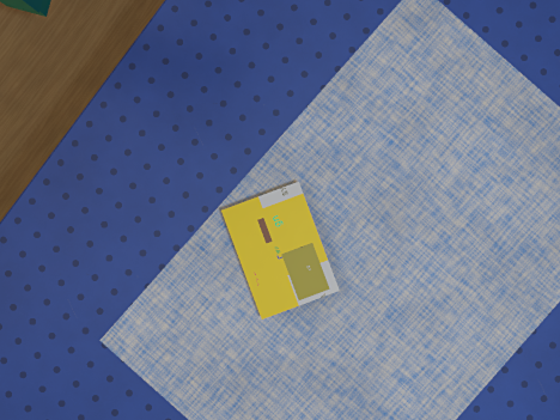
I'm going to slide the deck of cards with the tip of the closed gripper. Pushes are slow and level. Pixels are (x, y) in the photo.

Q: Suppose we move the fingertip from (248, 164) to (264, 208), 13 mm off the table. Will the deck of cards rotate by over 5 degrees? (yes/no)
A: no

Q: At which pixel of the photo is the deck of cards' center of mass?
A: (280, 249)

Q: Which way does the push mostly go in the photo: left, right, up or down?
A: down
